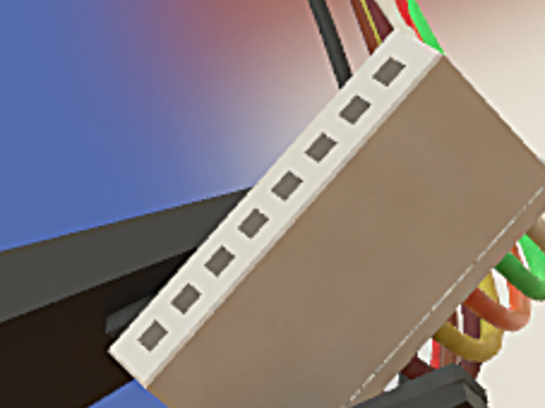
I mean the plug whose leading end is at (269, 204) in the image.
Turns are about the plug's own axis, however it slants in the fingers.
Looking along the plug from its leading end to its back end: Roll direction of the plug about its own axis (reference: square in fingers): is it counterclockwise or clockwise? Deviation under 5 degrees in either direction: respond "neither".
counterclockwise
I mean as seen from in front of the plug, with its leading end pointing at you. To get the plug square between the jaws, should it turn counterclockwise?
no
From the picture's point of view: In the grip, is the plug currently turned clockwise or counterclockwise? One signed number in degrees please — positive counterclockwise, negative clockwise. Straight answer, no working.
+31.9
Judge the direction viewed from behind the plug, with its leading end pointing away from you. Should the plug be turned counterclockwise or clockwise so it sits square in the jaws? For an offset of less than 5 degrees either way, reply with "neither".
counterclockwise
